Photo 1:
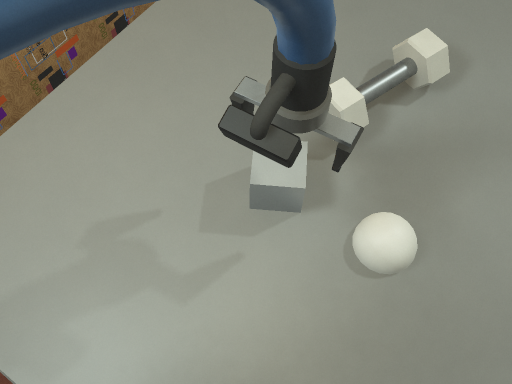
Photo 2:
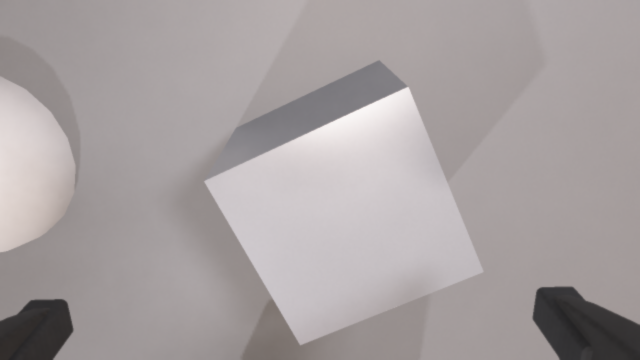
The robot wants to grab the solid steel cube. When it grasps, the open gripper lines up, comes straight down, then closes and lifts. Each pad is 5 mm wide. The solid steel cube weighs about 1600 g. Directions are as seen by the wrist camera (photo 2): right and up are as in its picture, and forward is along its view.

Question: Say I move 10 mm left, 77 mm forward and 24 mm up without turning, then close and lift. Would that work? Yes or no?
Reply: No
